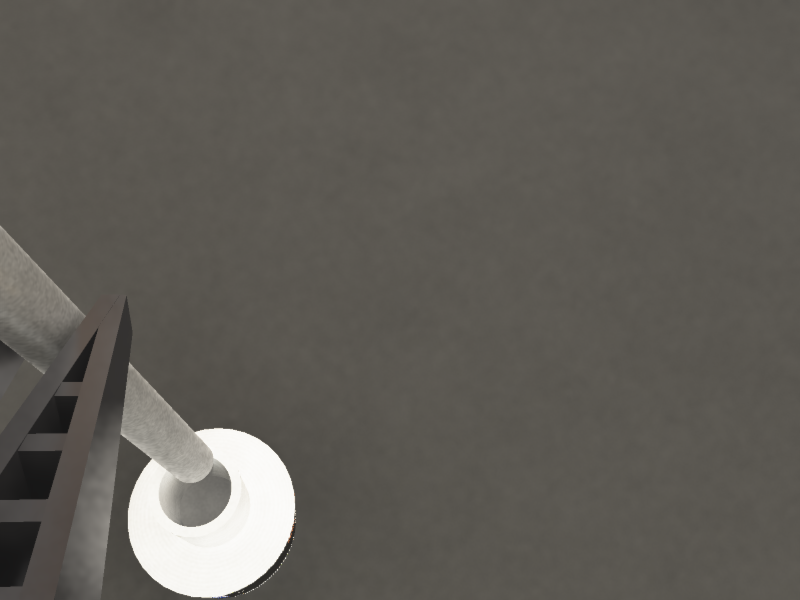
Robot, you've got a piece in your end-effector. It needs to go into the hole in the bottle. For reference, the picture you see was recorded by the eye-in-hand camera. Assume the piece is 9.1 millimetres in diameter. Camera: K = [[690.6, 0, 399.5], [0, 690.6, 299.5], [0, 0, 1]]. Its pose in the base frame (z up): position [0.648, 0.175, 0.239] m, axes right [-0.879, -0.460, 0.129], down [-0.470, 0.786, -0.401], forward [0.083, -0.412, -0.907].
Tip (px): [192, 462]
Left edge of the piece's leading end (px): [172, 462]
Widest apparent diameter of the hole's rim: 76 px
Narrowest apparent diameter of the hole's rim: 69 px
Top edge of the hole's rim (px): [199, 454]
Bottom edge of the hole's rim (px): [191, 527]
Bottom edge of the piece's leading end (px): [189, 483]
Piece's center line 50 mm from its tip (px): [103, 380]
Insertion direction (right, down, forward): [-0.13, 0.40, 0.91]
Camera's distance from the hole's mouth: 17.1 cm
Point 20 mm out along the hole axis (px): [181, 475]
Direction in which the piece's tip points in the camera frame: [0.01, 0.46, 0.89]
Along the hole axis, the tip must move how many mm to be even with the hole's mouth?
Hard to tell when looking along the axis: roughly 0 to 15 mm. A look from the side would settle it.
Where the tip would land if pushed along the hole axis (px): [198, 469]
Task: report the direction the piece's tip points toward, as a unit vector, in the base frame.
[-0.15, -0.01, -0.99]
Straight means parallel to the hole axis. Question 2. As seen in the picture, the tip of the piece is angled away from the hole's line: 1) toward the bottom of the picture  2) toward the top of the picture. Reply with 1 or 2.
1
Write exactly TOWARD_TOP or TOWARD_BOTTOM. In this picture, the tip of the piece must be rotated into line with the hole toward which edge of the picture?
TOWARD_TOP
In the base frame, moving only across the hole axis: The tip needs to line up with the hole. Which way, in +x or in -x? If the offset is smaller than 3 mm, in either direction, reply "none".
none
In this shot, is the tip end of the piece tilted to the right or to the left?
It's tilted to the right.
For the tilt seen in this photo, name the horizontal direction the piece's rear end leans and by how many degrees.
Left, 8°
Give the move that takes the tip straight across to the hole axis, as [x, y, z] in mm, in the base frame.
[-1.9, 4.1, 0.0]
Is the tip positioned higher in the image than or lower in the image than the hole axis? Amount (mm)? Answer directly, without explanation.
Higher, 4.6 mm
